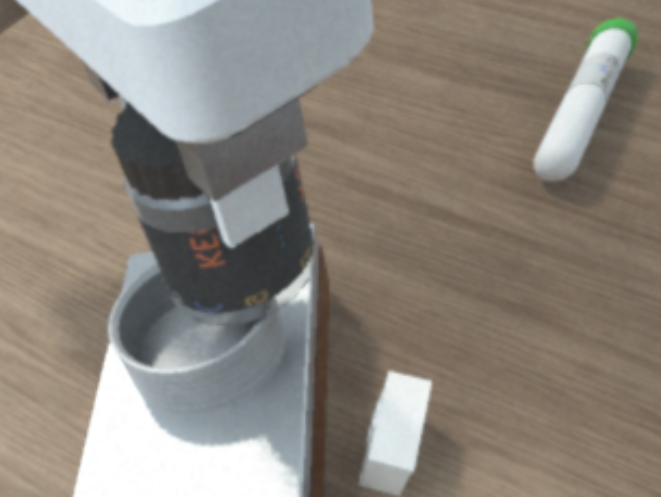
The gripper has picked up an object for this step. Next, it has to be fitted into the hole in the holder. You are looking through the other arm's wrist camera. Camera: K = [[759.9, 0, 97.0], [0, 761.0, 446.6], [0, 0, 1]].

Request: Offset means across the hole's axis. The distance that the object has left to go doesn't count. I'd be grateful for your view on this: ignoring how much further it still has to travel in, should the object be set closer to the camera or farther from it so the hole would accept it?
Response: closer
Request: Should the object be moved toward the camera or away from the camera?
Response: toward the camera
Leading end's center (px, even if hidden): [242, 273]
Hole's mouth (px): [187, 306]
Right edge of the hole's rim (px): [260, 278]
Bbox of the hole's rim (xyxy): [116, 253, 262, 365]
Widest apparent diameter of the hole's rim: 154 px
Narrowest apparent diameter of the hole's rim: 102 px
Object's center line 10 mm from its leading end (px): [235, 252]
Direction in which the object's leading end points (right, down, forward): [0.37, 0.55, 0.75]
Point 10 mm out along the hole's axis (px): [179, 286]
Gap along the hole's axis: 0.8 mm
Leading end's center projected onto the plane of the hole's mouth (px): [242, 275]
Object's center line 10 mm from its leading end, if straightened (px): [235, 251]
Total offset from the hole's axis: 21.9 mm
